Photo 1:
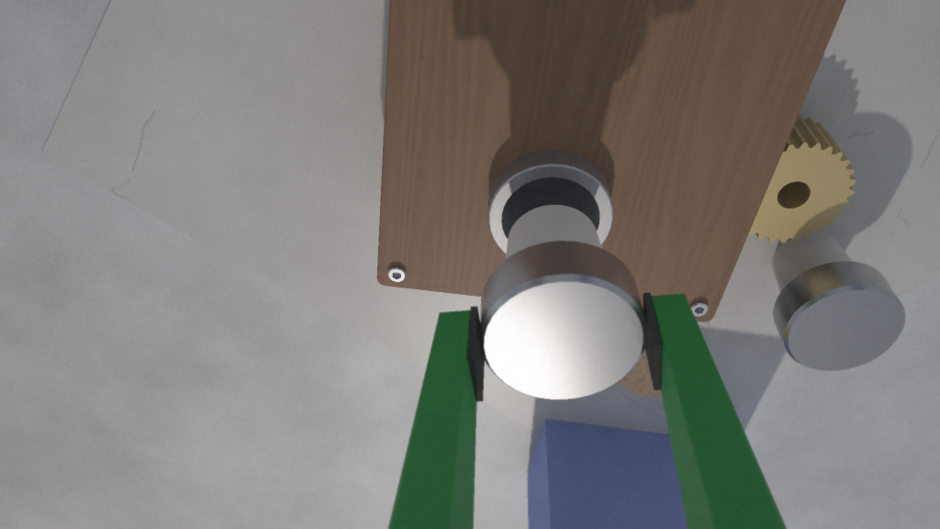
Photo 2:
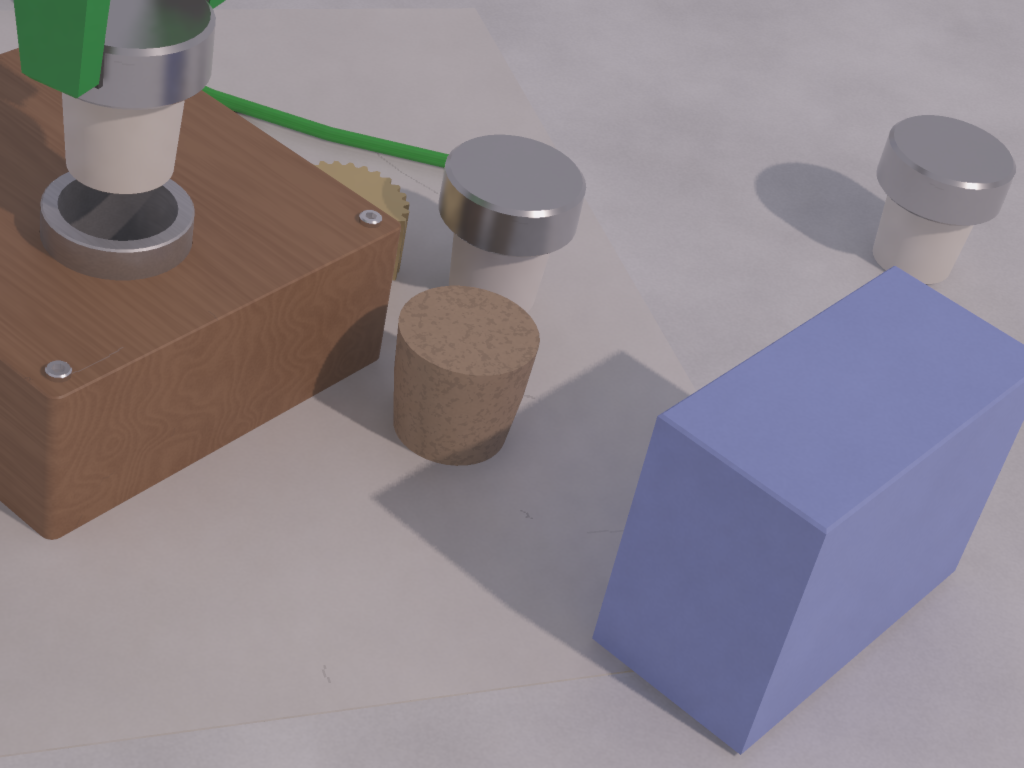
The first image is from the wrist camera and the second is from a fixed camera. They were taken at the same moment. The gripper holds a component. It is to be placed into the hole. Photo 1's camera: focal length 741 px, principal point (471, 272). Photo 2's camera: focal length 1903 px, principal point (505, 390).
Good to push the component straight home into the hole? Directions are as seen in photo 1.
Yes. It's lined up and straight, so slide it straight in.
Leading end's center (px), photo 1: (552, 243)
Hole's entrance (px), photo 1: (550, 220)
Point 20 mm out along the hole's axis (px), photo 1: (554, 269)
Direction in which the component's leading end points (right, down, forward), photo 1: [0.03, -0.60, 0.80]
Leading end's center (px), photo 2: (120, 164)
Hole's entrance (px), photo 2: (118, 205)
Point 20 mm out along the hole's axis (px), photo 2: (122, 121)
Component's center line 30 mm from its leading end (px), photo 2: (126, 30)
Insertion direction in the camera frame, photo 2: [-0.17, 0.76, 0.63]
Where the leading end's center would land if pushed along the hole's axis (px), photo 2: (118, 205)
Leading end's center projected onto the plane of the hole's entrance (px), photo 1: (550, 219)
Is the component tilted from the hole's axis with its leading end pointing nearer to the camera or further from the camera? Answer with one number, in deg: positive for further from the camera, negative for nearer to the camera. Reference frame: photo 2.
-1
